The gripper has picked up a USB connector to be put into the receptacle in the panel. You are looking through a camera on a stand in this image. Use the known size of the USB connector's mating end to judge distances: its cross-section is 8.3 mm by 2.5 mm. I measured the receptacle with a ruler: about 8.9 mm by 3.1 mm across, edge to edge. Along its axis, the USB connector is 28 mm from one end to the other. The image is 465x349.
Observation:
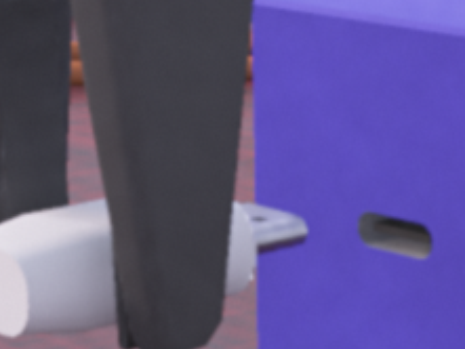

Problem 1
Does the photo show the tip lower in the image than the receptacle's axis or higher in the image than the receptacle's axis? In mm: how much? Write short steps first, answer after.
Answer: Tip at [275, 223], receptacle at [394, 234]
Gap along the axis ≈ 12.8 mm
Pushed straight in, it lands at [384, 197]
Its miss has a component of 38.7 px up in the image
Scale that way ≈ 11.71 px/mm
Offset = 38.7 / 11.71 = 3.3 mm
Answer: 3.3 mm higher
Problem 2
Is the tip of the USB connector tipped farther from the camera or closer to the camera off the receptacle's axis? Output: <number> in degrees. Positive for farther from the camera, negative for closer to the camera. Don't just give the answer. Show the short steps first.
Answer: Tip at [275, 223]
20 mm back along its center line: [77, 267]
If it were straight, that would be at [84, 269]
The difference has a component of 6.4 px farther from the camera
At about 7.94 px/mm, that's 6.4 / 7.94 = 0.8 mm
Its tail end leans asin(0.8 / 20) = 2° that way, so its tip points closer to the camera
Answer: -2
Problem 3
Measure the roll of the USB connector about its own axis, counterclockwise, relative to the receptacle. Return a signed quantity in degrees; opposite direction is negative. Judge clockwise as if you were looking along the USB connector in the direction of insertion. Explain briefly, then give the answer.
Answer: Across its tip, its midline runs from [275, 208] to [275, 238]
Matched to the receptacle, that would run from [275, 208] to [275, 238]
So it's rolled about 0°
Answer: 0
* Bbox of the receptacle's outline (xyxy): [357, 211, 432, 258]
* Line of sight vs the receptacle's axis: 46°
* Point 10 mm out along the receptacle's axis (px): [310, 256]
